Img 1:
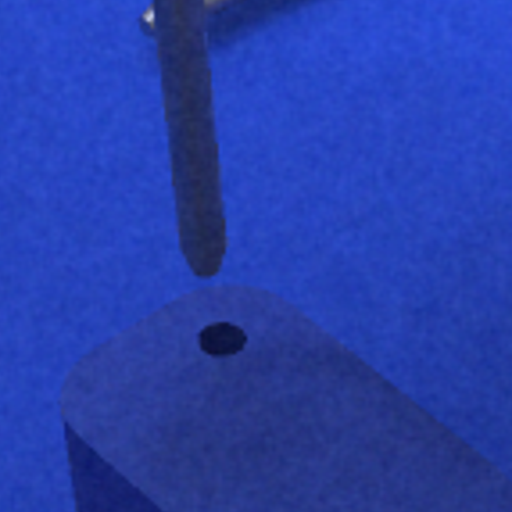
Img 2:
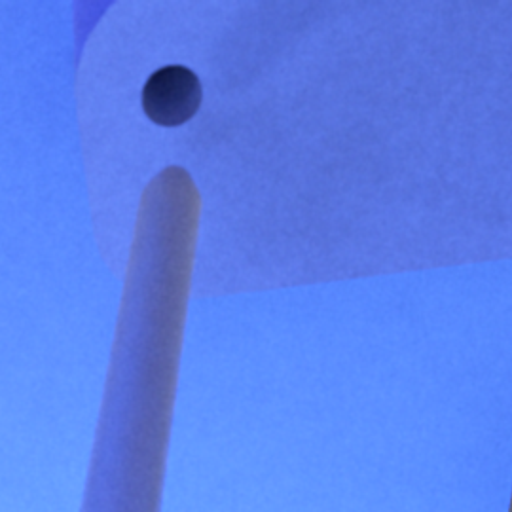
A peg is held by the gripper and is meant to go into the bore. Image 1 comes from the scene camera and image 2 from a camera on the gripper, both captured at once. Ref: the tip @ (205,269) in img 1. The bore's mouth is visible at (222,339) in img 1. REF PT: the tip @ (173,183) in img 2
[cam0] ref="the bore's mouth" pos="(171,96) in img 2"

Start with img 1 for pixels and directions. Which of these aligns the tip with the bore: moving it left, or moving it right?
right

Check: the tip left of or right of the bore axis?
left

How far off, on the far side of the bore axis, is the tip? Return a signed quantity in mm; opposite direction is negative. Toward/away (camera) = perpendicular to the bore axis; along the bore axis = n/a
0

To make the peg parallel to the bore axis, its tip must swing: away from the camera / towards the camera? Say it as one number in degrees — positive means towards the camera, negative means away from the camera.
-10

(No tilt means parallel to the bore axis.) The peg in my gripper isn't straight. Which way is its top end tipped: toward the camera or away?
Away from the camera.
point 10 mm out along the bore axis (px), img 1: (218,278)
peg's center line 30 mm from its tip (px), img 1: (181,34)
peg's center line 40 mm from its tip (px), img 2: (123,490)
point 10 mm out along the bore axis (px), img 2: (178,158)
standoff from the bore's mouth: 12 mm
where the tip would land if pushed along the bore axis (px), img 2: (165,110)
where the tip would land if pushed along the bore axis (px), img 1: (211,341)
